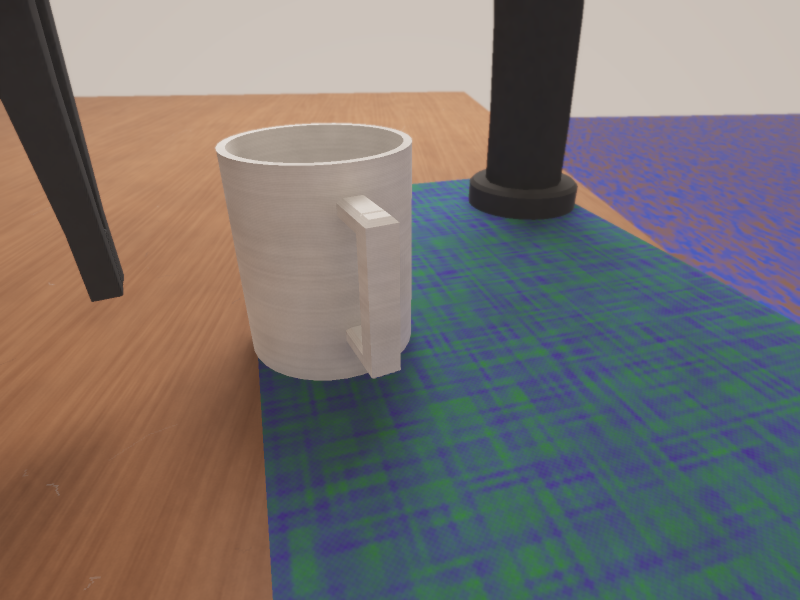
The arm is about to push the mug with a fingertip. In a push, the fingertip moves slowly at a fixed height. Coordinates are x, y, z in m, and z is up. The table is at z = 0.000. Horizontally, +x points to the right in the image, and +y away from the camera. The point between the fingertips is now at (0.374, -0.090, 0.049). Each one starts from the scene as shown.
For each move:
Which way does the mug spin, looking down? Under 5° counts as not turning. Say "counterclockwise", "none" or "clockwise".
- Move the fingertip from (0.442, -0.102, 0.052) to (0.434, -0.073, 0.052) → clockwise
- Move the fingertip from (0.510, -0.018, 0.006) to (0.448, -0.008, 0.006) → counterclockwise
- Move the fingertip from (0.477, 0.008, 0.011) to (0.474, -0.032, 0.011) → clockwise
